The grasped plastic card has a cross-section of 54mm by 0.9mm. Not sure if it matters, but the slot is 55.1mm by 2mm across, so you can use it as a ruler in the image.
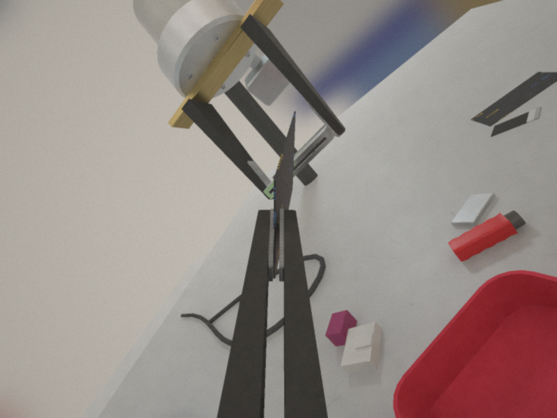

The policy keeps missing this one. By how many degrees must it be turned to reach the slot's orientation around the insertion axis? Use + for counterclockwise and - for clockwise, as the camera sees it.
-40°
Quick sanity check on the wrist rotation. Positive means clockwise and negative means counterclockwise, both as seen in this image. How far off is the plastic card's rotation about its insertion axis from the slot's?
-40°
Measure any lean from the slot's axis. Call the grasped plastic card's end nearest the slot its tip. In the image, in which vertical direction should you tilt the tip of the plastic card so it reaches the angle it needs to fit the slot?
Down
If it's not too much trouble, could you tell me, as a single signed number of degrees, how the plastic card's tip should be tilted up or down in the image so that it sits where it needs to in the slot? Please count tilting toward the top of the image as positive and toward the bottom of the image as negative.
-12°
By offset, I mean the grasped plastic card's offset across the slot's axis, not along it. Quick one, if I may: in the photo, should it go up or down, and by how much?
Down, 11 mm
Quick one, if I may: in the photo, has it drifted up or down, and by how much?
Up, 11 mm
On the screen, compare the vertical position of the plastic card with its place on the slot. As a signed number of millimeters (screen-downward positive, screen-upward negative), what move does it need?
+11 mm
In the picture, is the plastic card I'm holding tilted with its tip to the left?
Yes
